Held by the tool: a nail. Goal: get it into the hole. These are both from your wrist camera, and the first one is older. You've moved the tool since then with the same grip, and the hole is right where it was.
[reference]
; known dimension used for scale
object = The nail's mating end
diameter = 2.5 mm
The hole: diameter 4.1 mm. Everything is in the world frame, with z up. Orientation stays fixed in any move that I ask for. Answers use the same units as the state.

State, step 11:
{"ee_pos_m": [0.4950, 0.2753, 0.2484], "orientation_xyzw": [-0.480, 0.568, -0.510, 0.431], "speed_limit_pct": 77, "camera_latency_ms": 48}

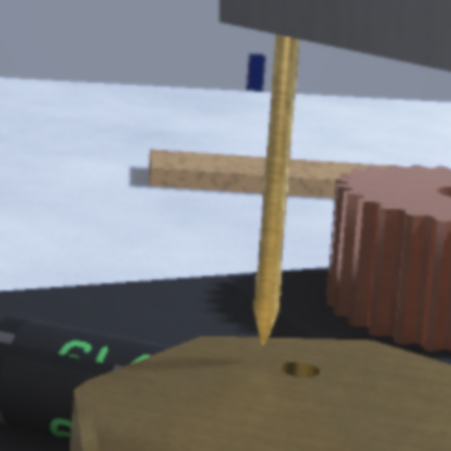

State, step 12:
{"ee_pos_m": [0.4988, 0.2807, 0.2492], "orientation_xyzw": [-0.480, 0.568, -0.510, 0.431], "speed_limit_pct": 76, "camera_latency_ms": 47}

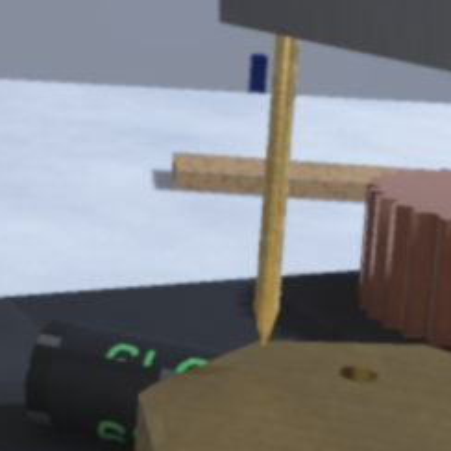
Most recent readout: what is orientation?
[-0.480, 0.568, -0.510, 0.431]
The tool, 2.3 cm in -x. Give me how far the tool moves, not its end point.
[-0.0230, 0.0000, 0.0000]
